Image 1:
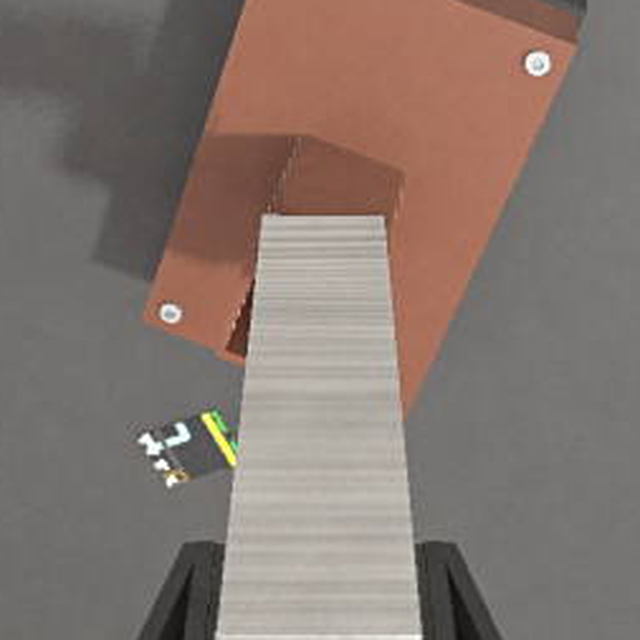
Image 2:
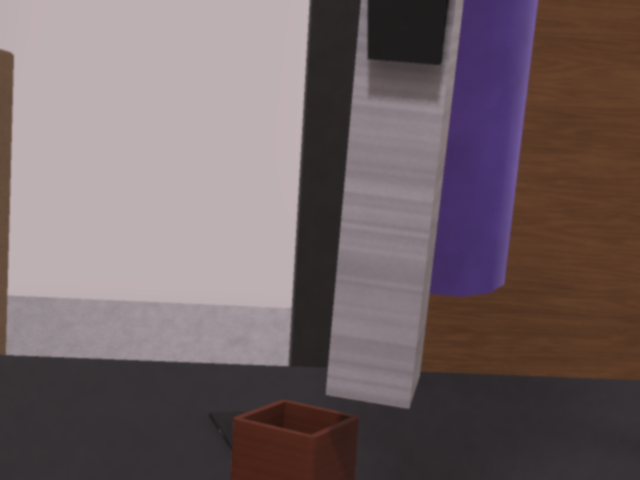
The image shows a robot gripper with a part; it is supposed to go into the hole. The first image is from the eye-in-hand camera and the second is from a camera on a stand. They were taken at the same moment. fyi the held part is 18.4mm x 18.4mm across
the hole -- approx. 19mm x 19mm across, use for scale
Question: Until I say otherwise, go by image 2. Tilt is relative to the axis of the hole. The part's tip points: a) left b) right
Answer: a
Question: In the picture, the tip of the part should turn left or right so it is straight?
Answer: right
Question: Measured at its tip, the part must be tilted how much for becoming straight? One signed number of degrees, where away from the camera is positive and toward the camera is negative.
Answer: -10°
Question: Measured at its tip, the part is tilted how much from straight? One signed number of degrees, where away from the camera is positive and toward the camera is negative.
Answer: +10°
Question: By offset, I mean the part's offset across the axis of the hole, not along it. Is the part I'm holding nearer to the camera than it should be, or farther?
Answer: It's nearer than it should be.
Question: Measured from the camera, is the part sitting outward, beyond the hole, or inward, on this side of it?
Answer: Inward
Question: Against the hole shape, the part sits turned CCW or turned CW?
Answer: CCW
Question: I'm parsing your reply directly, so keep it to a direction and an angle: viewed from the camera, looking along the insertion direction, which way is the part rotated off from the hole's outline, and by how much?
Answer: counterclockwise 19°
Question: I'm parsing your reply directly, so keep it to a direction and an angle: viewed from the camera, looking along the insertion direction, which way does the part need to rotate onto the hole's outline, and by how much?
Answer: clockwise 19°
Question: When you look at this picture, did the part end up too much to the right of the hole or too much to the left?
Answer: right
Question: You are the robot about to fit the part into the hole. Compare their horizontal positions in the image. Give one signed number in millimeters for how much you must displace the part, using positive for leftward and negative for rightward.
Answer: +17.1 mm
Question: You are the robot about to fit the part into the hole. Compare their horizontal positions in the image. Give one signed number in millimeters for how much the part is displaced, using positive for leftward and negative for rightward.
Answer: -17.1 mm
